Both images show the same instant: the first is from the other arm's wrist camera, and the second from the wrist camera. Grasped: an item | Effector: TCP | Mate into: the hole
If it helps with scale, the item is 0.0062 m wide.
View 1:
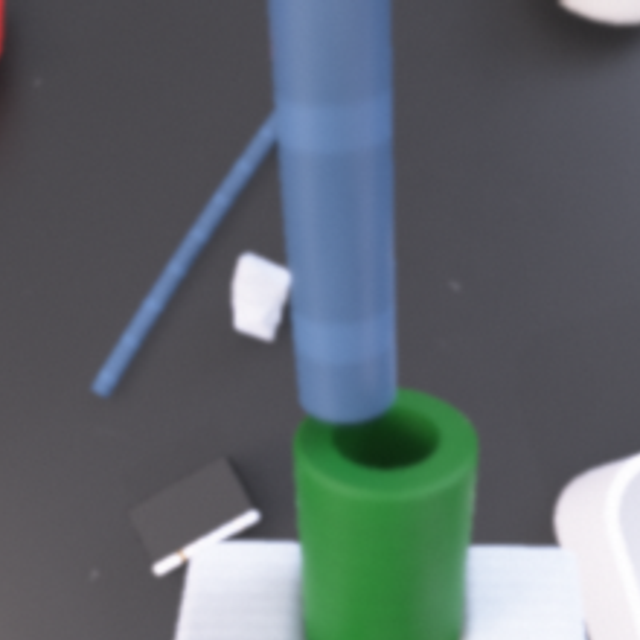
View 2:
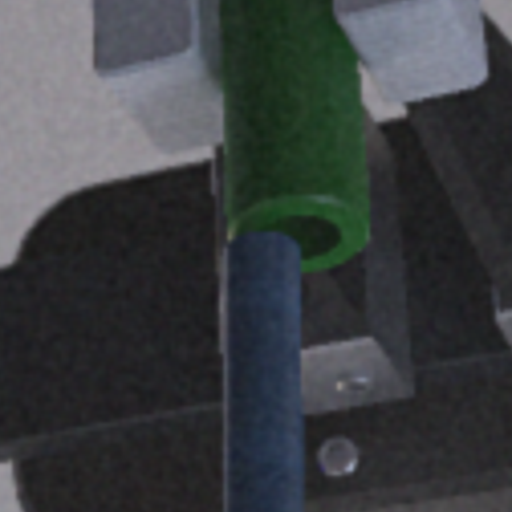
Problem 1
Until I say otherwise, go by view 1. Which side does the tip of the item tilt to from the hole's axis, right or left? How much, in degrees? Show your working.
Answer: Tip at (347, 393)
20 mm back along its center line: (333, 101)
If it were straight, that would be at (347, 99)
The difference has a component of 13.7 px left
At about 18.56 px/mm, that's 13.7 / 18.56 = 0.7 mm
Its back end leans asin(0.7 / 20) = 2° that way, so its tip points right
Answer: Right, 2°

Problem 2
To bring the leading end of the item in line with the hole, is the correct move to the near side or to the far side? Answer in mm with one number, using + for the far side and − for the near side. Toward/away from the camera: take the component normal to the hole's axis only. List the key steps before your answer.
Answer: View 1: tip at (347, 393), hole at (386, 436)
View 2: tip at (262, 250), hole at (298, 238)
Let g be the gap along the axis, d the offset away from view 1's camera, and s the offset to the right in view 1
s ≈ -2.5 mm
In view 1 it looks 2.8 mm out along the axis: 0.8 g + 0.6 d + 0.01 s = 2.8
In view 2 it looks 0.8 mm out along the axis: 0.85 g - 0.5 d - 0.17 s = 0.8
Solving: g = 1.8 mm, d = 2.3 mm
Answer: -2.3

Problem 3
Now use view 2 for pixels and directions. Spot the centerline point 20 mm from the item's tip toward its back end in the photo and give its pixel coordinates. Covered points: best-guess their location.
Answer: (262, 470)

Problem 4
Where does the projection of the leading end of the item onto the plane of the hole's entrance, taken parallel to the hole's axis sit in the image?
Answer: (261, 231)

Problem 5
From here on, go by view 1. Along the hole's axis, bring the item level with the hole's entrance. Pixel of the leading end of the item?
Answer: (347, 416)
